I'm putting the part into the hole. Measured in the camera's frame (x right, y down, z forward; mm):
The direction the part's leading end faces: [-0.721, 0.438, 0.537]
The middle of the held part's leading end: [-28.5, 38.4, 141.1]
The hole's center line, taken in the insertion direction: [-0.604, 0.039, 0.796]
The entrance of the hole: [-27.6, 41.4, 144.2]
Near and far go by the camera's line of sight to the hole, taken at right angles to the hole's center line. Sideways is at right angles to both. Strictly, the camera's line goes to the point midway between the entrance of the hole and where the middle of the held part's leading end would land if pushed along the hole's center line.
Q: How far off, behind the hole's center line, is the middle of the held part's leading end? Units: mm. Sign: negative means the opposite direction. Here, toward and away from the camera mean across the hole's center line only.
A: -3.7

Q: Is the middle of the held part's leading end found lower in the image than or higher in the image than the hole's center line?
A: higher

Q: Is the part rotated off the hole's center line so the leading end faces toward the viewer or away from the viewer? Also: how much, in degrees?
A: toward, 2 degrees

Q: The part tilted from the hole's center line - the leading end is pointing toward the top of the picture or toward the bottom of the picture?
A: down
